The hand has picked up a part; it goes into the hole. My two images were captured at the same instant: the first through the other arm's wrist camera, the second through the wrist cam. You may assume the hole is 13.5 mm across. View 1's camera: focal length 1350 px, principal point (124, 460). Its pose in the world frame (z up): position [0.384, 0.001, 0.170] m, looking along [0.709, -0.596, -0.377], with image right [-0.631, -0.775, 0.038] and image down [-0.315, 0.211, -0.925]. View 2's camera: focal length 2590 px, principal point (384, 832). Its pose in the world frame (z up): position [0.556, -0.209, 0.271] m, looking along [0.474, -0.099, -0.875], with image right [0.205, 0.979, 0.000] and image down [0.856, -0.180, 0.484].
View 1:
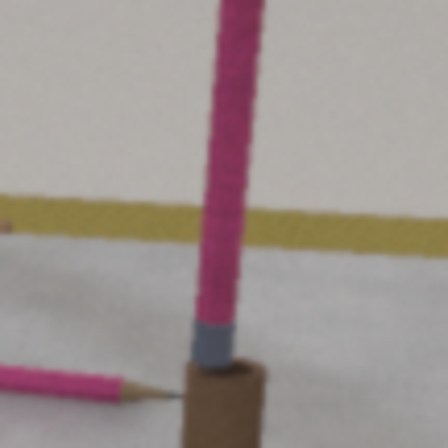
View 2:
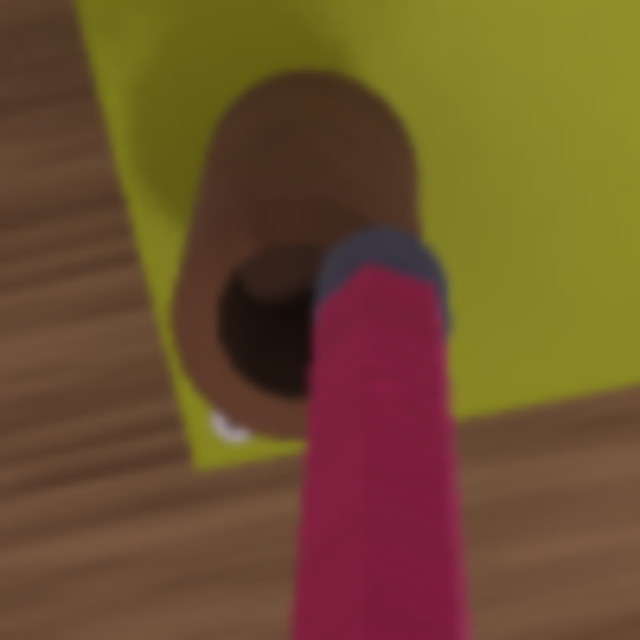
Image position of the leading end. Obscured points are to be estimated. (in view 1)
(211, 362)
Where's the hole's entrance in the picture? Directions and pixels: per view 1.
(226, 368)
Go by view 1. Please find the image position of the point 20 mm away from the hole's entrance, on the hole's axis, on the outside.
(231, 292)
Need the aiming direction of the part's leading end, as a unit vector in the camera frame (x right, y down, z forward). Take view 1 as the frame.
[-0.05, 0.91, 0.41]
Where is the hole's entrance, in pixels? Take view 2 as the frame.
(297, 322)
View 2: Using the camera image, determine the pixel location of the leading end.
(382, 289)
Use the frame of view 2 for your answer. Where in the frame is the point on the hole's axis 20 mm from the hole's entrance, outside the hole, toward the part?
(289, 404)
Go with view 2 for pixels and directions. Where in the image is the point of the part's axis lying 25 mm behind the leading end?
(382, 381)
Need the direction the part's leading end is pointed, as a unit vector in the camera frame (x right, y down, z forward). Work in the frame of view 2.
[0.00, -0.45, 0.89]
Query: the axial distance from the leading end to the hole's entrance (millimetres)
3.5 mm
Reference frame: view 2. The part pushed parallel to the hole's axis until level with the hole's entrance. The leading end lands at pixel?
(382, 276)
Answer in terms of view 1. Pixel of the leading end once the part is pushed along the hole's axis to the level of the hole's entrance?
(210, 375)
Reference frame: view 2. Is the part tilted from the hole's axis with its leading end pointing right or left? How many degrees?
0.0 degrees
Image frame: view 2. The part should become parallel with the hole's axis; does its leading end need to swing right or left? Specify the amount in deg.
0.0 degrees
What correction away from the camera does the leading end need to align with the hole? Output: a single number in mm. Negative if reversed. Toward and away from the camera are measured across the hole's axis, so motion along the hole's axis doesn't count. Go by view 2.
4.3
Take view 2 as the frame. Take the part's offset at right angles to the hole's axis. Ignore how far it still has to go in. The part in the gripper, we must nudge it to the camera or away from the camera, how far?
Away from the camera, 4.3 mm.
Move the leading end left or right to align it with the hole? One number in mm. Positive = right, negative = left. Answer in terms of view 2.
-6.8
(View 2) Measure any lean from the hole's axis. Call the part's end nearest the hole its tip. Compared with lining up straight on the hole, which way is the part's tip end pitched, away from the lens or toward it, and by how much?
Away from the lens, 2.1°
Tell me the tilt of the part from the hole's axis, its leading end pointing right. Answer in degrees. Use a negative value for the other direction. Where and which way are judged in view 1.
-1.0
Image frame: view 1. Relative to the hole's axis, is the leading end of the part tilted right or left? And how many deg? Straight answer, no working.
Left, 1.0 degrees
